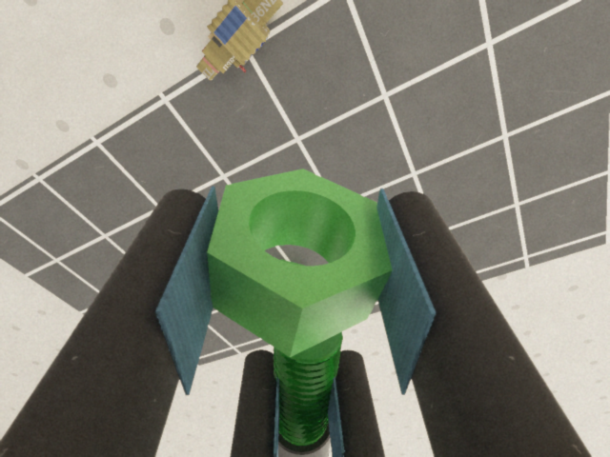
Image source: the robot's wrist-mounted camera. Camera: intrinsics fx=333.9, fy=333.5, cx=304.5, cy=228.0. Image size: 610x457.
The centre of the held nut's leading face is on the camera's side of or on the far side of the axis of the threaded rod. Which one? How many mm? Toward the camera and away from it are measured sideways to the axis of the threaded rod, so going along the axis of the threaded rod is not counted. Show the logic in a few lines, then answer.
Leading end at (292, 278), threaded rod at (308, 330)
Gap along the axis ≈ 24.5 mm
Pushed straight on, it lands at (290, 344)
Its miss has a component of 15.1 px towards the camera
Scale that way ≈ 3.08 px/mm
Offset = 15.1 / 3.08 = 4.9 mm
=> camera's side, 4.9 mm
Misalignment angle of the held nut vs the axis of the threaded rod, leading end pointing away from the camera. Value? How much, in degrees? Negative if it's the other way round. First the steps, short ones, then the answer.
If it were straight, the held nut would be seen about 46° from end-on
It's seen about 38° from end-on
Its tail end leans 46 - 38 = 8° towards the camera, so its leading end points away from the camera
=> +8
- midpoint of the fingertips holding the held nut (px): (297, 226)
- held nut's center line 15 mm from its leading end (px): (301, 231)
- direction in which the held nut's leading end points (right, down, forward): [-0.14, 0.71, 0.69]
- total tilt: 11°
